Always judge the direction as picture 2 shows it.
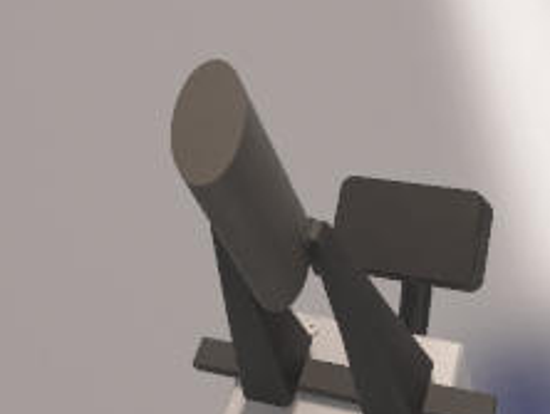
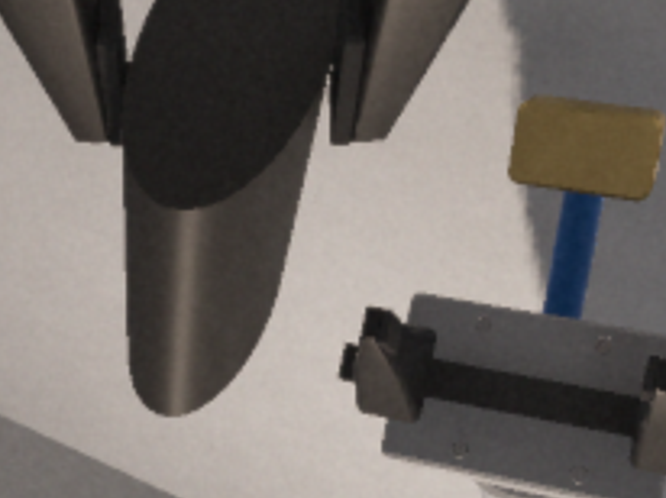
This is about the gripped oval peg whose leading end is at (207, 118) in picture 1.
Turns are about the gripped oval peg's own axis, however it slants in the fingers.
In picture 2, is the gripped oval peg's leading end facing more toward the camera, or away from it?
Away
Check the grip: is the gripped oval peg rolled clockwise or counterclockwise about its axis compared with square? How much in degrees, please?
19° clockwise
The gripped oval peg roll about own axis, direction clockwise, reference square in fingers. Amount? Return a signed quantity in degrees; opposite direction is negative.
19
